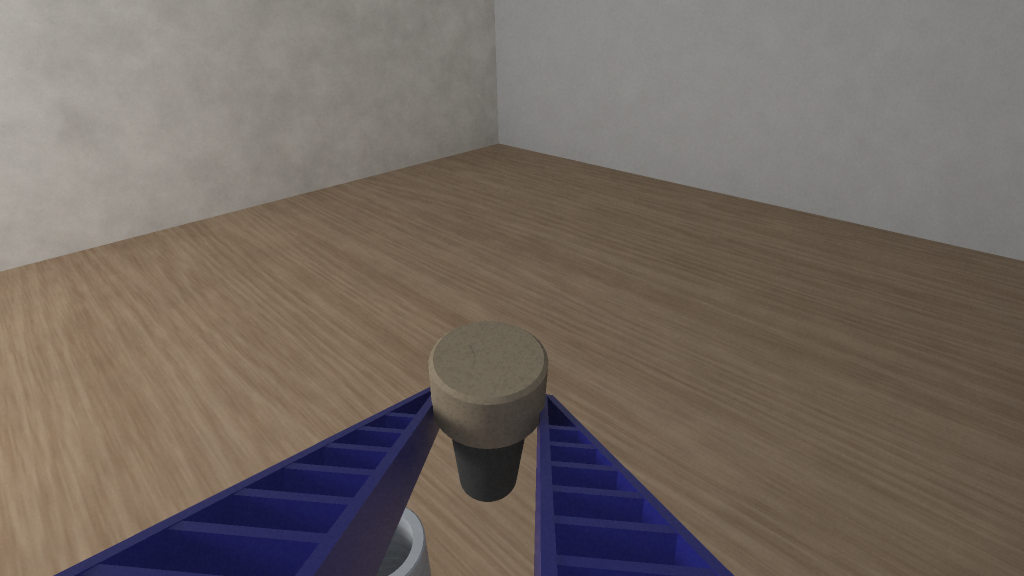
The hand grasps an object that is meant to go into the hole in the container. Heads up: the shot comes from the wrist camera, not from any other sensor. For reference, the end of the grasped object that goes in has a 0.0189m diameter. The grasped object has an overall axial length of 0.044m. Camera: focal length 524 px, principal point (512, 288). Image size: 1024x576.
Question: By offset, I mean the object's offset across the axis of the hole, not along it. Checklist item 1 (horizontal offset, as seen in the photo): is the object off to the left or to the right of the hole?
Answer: Right
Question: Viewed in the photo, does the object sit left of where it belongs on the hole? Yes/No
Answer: No
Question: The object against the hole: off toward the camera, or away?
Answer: away
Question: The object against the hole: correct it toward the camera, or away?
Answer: toward the camera
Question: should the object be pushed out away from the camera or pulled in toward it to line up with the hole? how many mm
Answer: pulled in toward the camera, 9 mm
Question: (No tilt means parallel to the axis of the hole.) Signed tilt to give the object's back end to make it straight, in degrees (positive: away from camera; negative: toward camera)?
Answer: +7°
